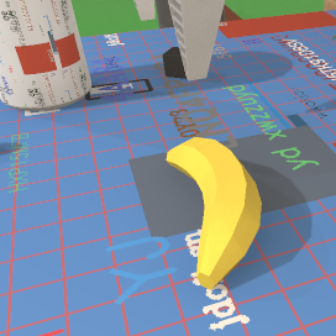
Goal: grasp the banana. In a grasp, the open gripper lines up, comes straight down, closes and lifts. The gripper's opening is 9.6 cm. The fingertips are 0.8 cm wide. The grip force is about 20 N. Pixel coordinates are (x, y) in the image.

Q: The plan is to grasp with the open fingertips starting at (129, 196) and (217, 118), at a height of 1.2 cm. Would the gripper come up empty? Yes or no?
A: Yes
